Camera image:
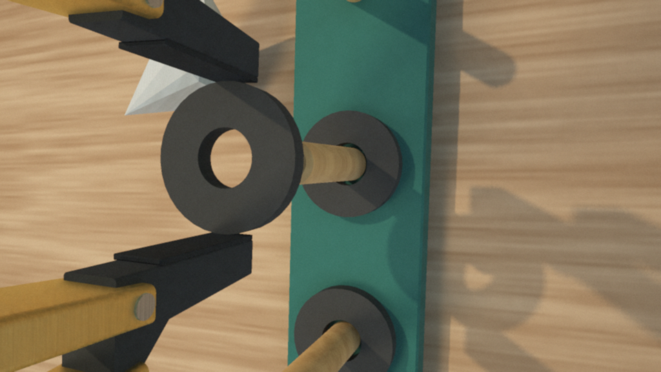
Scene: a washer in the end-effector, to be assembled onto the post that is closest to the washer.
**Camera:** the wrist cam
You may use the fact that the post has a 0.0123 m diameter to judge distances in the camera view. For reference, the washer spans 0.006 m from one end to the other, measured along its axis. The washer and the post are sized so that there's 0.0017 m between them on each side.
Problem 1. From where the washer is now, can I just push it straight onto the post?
No. Swing the washer's back end 3 degrees farther from the camera, pivoting on its leading end. Move the washer 12.6 mm closer to the camera. Then push it straight on.
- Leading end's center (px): (236, 158)
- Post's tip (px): (290, 162)
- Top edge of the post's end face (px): (291, 145)
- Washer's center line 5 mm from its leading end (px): (226, 158)
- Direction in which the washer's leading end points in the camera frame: [0.31, -0.02, 0.95]
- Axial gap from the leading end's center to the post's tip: 7.4 mm
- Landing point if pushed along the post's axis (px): (250, 159)
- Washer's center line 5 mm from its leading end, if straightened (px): (225, 158)
